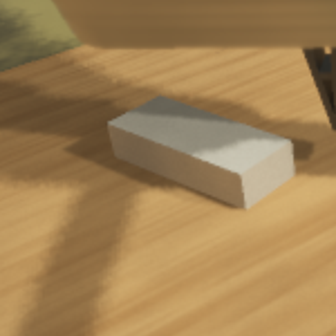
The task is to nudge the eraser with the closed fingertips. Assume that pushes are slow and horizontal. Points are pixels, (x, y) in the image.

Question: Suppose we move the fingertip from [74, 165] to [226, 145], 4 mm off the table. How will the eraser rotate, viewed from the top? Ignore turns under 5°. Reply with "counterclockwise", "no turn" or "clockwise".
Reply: clockwise
